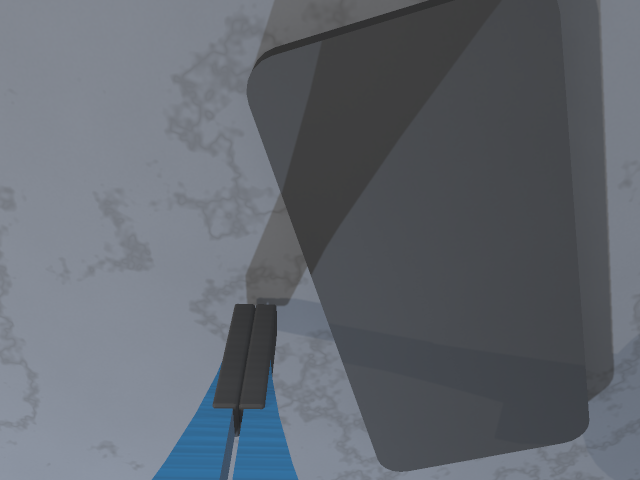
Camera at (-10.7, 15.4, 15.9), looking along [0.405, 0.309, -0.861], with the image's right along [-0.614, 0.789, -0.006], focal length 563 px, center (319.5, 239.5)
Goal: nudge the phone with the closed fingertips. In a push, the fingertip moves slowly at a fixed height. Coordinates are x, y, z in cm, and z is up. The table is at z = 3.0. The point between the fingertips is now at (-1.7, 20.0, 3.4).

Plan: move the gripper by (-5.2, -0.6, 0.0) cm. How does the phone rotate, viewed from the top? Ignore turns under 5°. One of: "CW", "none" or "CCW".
CW

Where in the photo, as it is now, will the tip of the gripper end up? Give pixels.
(359, 171)

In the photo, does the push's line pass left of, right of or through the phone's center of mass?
Left of it

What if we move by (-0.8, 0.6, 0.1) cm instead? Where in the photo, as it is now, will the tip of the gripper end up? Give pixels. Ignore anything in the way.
(288, 312)
